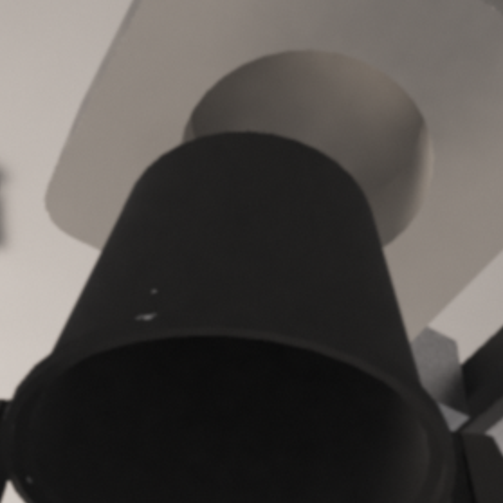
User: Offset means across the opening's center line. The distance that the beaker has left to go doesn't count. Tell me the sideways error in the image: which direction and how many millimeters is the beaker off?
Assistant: Left, 7.2 mm

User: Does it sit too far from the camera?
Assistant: Yes.

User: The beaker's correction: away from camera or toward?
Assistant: Toward the camera.

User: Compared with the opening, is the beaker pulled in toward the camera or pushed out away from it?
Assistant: Pushed out

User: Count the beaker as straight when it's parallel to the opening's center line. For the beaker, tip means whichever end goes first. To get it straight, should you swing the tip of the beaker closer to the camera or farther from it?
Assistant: farther

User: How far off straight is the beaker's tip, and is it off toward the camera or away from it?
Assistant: 4.8°, toward the camera
